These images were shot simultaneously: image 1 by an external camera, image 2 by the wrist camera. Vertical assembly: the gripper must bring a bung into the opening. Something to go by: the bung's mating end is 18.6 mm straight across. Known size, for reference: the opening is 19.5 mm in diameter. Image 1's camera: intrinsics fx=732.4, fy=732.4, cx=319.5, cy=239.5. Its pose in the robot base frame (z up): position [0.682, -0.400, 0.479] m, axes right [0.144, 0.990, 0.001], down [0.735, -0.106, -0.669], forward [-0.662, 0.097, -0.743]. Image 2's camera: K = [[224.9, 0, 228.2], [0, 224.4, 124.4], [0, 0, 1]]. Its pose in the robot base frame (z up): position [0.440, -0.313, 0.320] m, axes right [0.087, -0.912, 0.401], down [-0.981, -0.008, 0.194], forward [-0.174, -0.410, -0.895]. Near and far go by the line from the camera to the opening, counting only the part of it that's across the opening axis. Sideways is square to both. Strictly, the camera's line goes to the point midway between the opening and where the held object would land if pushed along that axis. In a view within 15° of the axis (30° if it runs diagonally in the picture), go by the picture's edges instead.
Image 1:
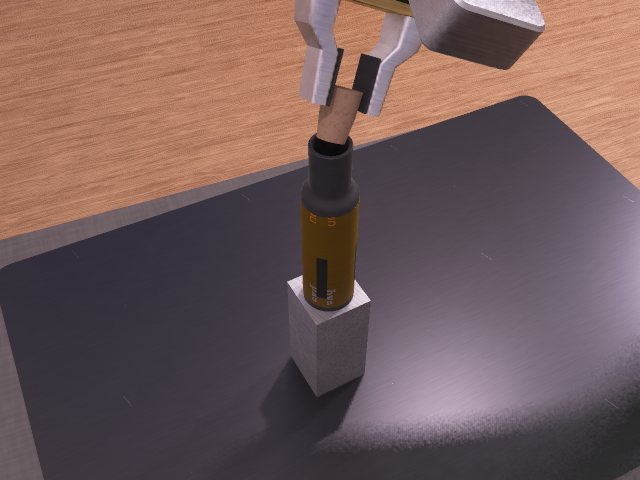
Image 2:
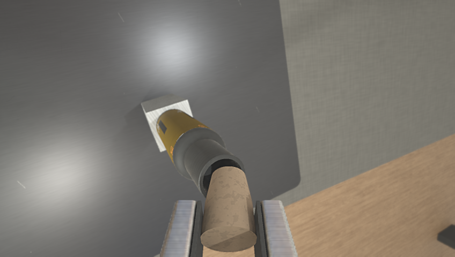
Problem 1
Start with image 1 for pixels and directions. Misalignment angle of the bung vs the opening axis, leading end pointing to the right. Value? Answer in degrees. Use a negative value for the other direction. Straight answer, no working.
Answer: -13

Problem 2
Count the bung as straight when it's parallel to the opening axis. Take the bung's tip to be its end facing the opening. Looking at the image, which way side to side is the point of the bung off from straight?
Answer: Left

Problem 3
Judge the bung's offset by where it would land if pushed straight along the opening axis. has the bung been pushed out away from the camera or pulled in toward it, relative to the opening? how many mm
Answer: pulled in toward the camera, 3 mm

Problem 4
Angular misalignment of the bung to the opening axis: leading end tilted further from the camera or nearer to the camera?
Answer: nearer

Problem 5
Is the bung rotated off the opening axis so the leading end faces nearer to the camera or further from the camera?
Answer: nearer

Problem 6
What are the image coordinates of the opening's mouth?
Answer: (330, 143)

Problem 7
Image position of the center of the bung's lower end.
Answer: (330, 140)

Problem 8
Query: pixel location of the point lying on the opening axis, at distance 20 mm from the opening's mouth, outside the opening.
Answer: (331, 112)

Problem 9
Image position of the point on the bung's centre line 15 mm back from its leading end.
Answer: (338, 111)

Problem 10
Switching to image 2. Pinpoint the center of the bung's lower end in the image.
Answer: (228, 177)

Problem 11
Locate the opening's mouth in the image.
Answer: (223, 178)

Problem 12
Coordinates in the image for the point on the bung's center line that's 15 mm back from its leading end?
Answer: (228, 209)

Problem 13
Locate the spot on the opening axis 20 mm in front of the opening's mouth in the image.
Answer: (243, 200)

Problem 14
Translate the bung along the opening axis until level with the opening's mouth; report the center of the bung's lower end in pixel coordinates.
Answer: (224, 173)

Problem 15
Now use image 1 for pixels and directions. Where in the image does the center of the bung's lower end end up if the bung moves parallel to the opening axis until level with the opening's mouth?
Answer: (330, 146)

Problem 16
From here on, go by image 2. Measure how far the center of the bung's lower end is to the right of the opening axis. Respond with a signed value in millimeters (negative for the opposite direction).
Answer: 2

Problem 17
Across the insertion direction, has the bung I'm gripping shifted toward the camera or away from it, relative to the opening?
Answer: It has shifted toward the camera.

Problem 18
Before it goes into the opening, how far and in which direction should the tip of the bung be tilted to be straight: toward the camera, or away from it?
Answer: 8° away from the camera
